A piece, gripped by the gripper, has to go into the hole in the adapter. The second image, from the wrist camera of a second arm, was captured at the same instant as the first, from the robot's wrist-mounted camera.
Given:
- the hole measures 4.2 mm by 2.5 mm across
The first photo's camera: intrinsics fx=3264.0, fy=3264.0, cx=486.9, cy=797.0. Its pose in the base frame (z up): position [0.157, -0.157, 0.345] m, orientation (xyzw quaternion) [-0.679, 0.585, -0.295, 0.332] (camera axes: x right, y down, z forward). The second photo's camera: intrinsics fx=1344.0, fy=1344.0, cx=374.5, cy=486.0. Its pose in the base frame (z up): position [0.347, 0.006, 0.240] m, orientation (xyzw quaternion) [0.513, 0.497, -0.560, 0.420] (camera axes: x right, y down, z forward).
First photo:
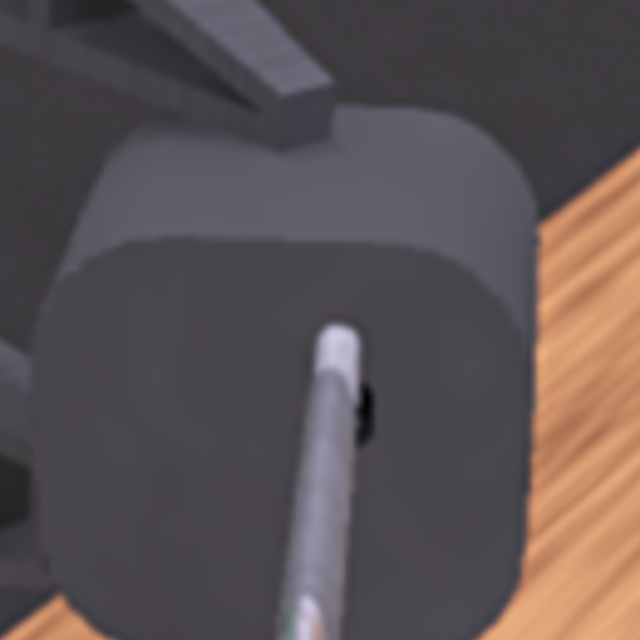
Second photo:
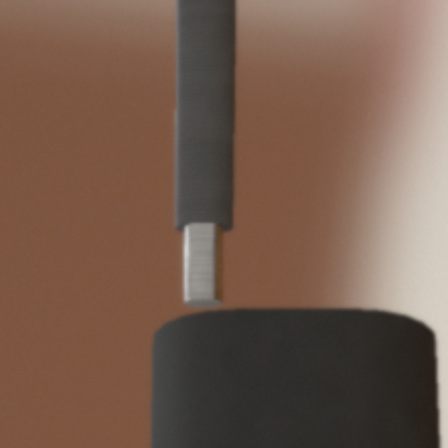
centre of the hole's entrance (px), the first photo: (353, 414)
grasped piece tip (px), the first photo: (338, 359)
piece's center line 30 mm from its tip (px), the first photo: (312, 600)
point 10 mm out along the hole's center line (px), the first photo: (339, 484)
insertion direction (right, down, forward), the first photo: [0.04, -0.49, 0.87]
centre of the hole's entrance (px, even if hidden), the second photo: (267, 377)
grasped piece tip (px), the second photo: (203, 303)
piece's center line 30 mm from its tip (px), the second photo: (206, 51)
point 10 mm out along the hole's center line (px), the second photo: (266, 286)
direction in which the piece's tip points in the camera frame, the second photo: [0.03, 0.96, -0.29]
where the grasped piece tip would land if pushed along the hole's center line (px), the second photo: (202, 377)
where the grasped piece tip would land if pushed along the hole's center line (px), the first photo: (348, 306)
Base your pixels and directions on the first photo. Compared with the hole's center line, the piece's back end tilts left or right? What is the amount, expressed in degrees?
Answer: right, 2°
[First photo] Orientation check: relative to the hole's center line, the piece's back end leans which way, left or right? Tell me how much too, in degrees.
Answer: right, 2°
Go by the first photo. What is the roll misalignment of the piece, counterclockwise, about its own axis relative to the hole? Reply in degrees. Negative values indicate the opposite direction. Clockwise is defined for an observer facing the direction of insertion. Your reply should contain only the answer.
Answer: 0
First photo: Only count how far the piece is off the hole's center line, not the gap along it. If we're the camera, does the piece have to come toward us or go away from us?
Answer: away from us
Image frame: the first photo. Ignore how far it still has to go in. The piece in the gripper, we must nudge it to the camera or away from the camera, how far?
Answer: Away from the camera, 6.4 mm.
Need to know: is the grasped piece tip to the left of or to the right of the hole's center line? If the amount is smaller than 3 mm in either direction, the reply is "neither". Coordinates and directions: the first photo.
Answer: neither
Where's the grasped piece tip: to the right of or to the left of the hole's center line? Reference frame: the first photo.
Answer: left
